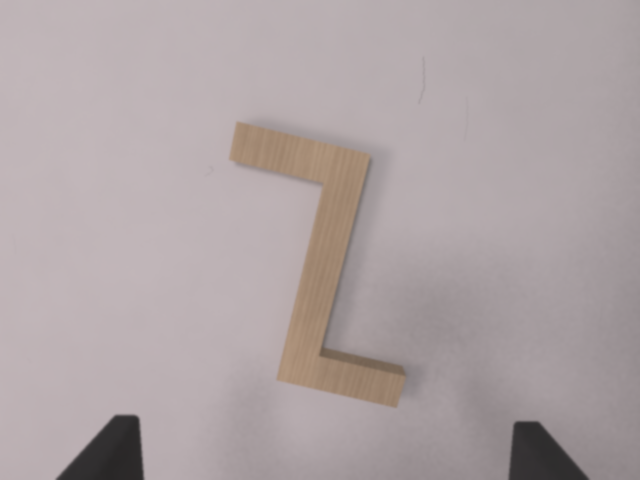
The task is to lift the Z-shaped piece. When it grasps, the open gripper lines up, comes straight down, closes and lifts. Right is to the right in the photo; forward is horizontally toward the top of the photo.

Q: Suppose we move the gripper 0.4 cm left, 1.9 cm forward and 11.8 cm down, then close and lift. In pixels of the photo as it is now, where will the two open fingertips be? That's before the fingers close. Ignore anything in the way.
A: (220, 272) and (418, 273)

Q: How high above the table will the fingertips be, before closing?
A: 1.6 cm

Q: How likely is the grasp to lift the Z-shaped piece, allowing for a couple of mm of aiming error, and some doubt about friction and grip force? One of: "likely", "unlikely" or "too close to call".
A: unlikely

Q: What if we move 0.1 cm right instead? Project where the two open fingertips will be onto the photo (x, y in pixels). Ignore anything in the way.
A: (146, 450) and (514, 456)
